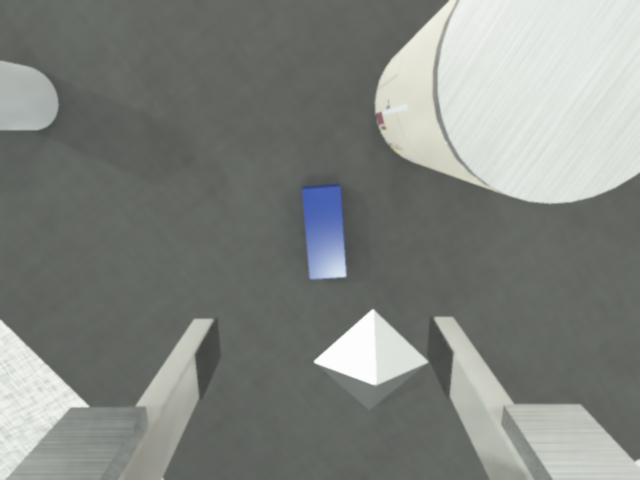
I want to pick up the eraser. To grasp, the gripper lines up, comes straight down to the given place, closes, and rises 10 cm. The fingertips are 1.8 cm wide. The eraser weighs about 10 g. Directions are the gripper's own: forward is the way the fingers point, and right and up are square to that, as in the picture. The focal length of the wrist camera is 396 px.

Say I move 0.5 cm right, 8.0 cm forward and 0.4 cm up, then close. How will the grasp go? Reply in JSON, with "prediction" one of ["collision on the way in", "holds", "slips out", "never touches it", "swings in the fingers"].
{"prediction": "holds"}

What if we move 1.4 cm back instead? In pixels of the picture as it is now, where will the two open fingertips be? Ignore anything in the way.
(210, 356) and (438, 355)

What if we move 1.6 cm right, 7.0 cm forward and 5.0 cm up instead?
(274, 185) and (429, 184)
